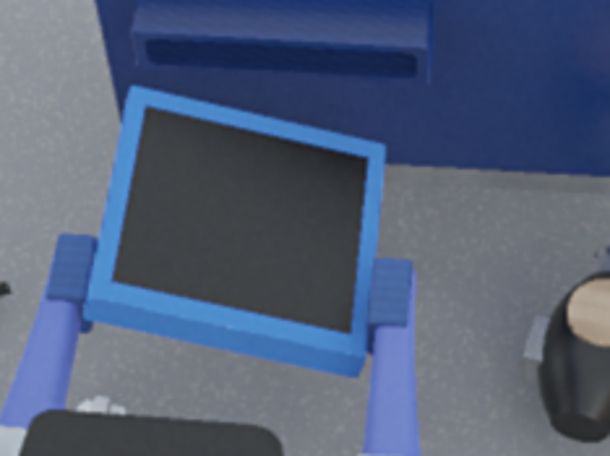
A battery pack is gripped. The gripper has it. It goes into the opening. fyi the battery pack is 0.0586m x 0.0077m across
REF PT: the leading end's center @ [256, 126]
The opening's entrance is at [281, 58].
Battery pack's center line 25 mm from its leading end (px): [244, 209]
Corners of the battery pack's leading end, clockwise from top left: [131, 84], [387, 144], [378, 167], [124, 108]
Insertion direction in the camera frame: [0.08, -0.81, 0.58]
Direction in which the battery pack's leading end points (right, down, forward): [0.05, -0.71, 0.71]
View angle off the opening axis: 54°
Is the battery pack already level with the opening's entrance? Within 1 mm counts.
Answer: No
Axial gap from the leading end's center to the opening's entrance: 10.9 mm
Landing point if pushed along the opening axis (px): [262, 87]
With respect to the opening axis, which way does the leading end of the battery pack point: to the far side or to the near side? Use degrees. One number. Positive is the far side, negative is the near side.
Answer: 10
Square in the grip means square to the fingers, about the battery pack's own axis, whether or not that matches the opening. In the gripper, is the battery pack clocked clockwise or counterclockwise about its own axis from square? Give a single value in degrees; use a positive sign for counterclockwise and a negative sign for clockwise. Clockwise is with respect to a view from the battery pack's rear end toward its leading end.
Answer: -14
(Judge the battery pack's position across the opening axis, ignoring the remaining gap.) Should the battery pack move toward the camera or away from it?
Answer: toward
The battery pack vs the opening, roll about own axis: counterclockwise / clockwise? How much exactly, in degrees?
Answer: Clockwise, 16°
